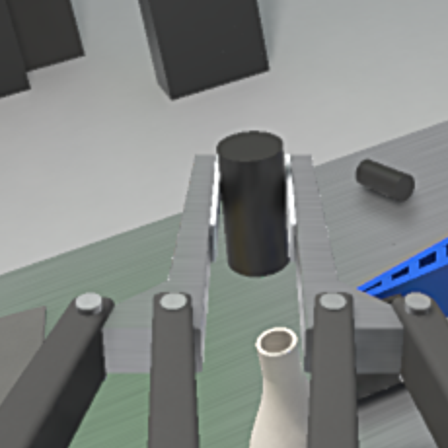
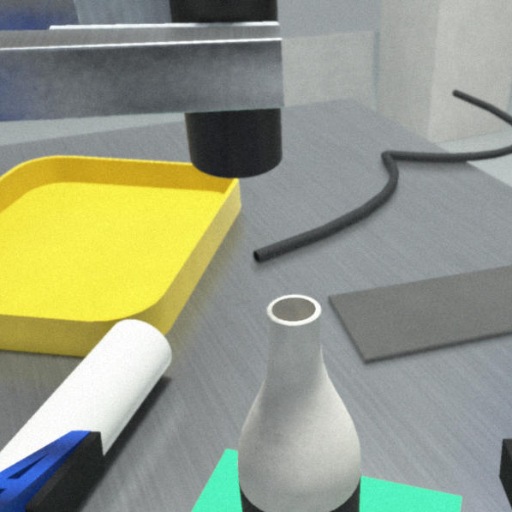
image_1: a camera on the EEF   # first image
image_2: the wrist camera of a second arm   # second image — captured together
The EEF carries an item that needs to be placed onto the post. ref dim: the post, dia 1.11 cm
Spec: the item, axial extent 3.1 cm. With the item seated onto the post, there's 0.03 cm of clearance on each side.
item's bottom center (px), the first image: (259, 259)
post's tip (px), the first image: (276, 341)
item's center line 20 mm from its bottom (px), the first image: (253, 188)
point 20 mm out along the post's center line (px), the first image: (264, 280)
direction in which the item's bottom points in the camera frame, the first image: [0.07, 0.93, 0.35]
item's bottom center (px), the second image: (236, 157)
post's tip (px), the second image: (293, 309)
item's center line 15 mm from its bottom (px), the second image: (229, 69)
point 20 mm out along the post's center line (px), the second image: (290, 220)
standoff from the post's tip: 0.0327 m
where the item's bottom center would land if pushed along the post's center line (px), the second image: (250, 313)
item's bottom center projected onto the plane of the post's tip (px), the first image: (280, 363)

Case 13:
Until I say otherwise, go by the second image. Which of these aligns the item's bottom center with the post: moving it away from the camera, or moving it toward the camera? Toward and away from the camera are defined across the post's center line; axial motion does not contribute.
away

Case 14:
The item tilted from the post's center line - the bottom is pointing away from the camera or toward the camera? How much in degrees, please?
6° away

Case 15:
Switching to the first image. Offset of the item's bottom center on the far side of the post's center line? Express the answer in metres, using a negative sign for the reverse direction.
-0.0089

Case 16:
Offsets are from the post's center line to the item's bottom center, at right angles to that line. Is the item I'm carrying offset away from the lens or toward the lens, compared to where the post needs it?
It's offset toward the lens.
